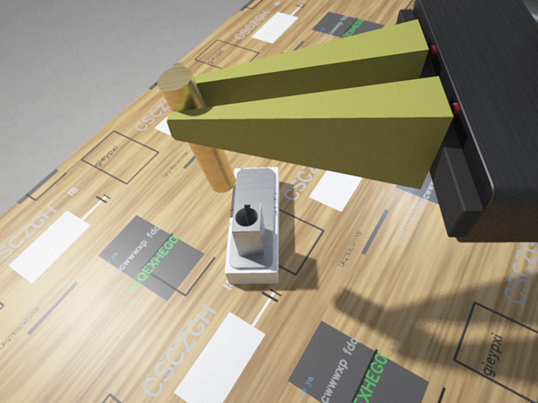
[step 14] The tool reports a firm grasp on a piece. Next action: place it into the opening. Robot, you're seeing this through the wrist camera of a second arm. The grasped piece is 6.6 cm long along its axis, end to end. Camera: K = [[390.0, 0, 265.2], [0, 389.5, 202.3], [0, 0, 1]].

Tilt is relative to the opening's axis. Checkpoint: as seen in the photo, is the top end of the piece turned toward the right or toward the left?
left
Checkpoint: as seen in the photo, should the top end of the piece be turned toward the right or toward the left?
right
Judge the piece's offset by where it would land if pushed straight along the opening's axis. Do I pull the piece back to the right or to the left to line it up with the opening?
right
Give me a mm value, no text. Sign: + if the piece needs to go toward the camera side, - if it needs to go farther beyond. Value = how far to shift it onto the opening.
-3.5
